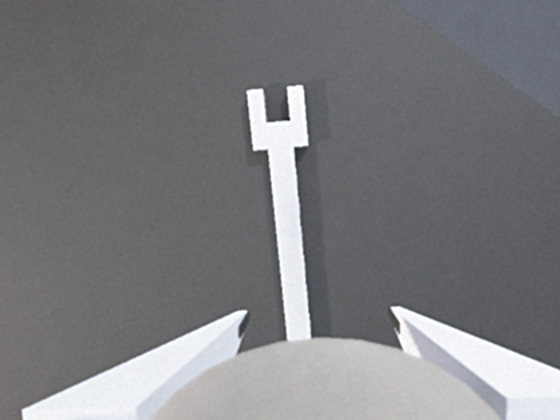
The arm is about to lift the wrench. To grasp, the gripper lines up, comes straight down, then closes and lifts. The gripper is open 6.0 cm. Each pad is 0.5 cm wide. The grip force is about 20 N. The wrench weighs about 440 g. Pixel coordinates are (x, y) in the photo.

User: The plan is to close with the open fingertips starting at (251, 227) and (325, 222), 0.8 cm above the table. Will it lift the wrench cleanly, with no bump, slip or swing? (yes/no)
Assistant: yes
